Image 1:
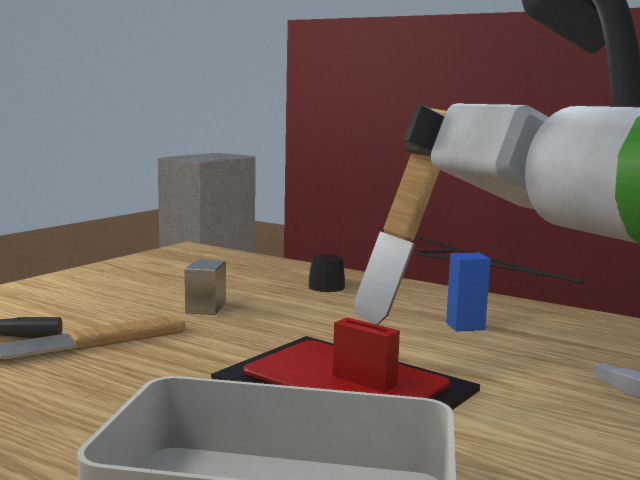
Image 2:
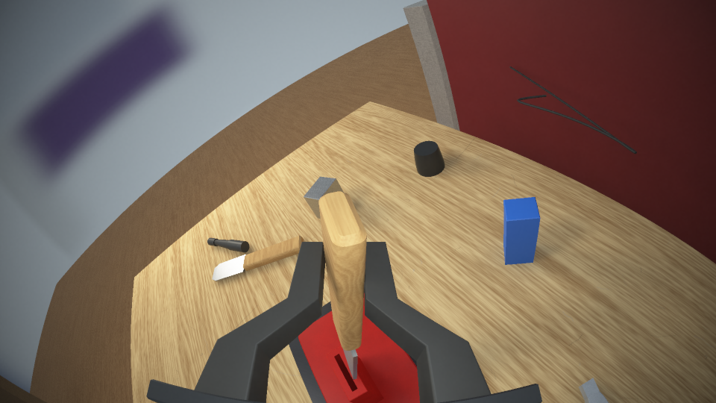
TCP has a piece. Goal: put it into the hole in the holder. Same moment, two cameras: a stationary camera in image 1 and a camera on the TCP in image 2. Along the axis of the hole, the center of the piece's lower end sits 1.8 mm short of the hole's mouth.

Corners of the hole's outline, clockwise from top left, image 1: (345, 321), (348, 320), (388, 330), (385, 331)
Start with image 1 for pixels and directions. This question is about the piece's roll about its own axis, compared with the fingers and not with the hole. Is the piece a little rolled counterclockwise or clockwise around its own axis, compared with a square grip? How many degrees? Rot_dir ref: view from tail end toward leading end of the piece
Counterclockwise, 17°
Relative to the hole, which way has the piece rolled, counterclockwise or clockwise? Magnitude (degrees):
Clockwise, 10°
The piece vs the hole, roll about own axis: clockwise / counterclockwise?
Clockwise
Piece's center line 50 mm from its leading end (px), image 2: (347, 335)
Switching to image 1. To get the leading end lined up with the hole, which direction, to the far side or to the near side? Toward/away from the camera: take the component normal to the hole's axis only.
Near side
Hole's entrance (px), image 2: (345, 372)
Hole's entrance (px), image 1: (366, 326)
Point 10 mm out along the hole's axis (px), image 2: (339, 368)
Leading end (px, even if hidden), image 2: (348, 363)
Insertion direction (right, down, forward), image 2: [0.36, 0.68, 0.64]
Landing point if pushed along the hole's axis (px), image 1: (366, 322)
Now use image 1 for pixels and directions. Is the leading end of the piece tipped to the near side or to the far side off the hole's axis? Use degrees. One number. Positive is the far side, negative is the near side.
-12
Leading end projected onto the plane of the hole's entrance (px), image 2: (349, 364)
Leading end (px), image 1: (366, 320)
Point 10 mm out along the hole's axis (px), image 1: (367, 310)
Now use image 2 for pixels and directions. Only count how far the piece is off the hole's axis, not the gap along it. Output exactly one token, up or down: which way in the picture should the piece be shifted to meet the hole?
down
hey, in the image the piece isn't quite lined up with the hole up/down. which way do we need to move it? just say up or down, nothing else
down
